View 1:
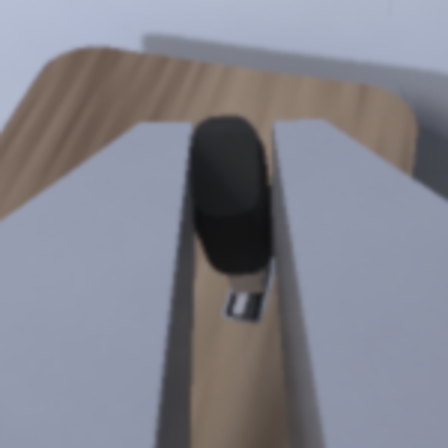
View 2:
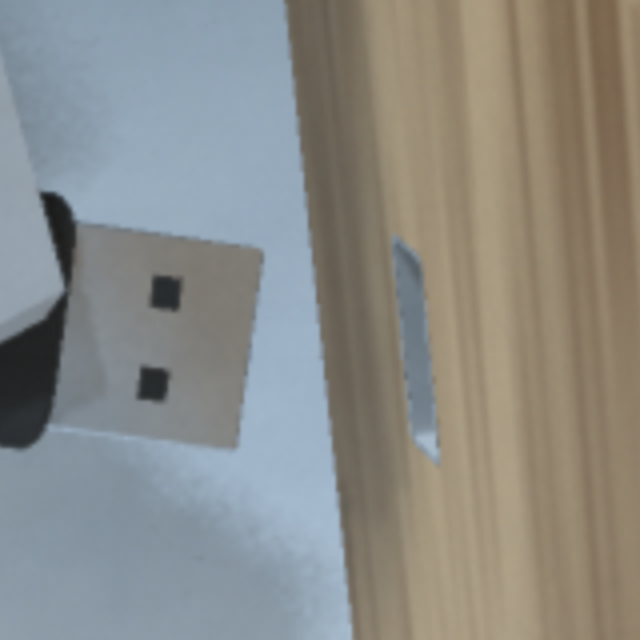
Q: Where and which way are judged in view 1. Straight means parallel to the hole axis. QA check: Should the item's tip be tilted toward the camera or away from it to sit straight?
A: The tip should be tilted 19° toward the camera.

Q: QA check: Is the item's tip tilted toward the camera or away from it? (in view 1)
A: The tip is tilted 19° away from the camera.

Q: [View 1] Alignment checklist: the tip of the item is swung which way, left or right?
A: right

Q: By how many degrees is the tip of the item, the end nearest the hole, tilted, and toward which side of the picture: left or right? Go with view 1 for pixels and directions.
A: 5° to the right

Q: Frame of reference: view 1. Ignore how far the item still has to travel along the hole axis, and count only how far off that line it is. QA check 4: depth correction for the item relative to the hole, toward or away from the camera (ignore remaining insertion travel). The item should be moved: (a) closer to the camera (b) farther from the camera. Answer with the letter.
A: b

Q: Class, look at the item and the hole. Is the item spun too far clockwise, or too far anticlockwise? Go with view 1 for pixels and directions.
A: anticlockwise

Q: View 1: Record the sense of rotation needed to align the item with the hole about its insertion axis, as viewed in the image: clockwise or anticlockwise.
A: clockwise
